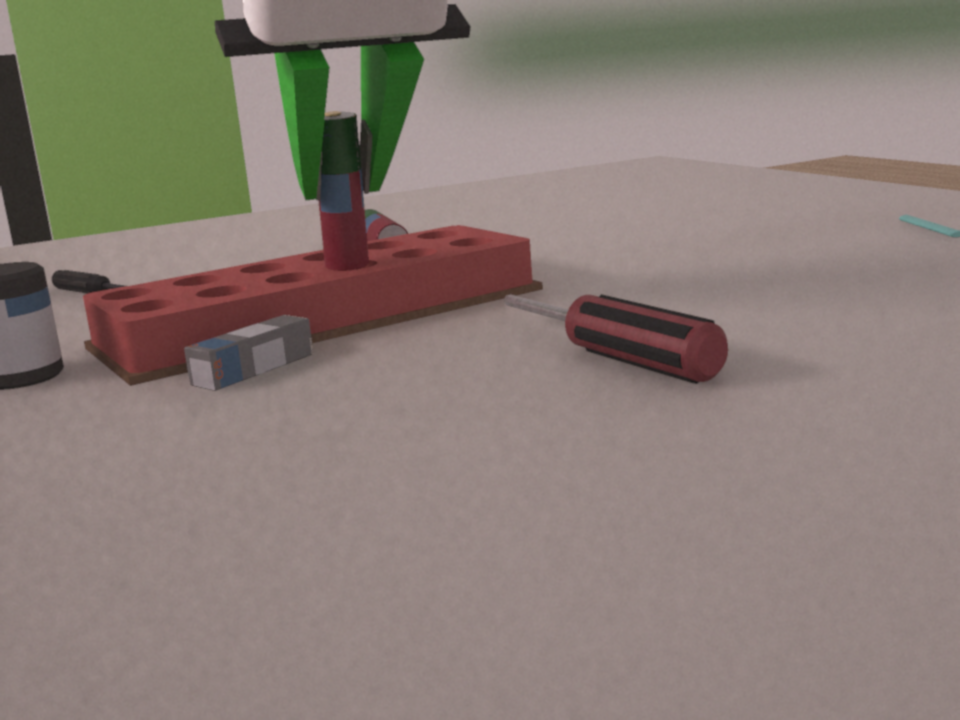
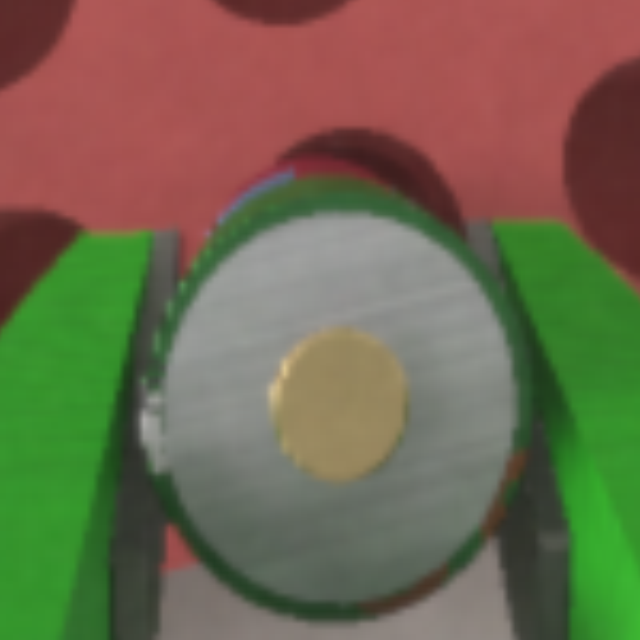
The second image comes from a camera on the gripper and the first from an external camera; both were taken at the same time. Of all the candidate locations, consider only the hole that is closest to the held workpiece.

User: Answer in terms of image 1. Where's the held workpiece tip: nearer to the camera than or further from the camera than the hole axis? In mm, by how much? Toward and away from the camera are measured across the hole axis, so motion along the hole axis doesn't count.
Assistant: 2.9 mm nearer
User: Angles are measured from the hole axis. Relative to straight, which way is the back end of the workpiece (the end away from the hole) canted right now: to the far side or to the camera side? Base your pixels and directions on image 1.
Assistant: Camera side
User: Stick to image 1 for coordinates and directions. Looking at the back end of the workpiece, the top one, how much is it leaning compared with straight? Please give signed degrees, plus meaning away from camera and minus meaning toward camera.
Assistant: -6°
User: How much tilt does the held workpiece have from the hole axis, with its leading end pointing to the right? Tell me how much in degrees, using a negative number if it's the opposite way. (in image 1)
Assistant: -1
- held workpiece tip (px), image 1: (347, 264)
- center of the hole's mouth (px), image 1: (354, 264)
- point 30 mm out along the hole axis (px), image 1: (346, 202)
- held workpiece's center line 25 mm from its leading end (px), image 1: (342, 213)
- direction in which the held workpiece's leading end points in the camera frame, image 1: [0.04, 0.92, 0.39]
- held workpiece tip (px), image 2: (312, 271)
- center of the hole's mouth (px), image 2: (352, 247)
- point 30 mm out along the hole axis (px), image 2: (369, 234)
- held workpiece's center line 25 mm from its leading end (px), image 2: (319, 302)
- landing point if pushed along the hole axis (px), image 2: (312, 271)
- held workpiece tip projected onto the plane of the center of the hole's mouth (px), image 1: (347, 266)
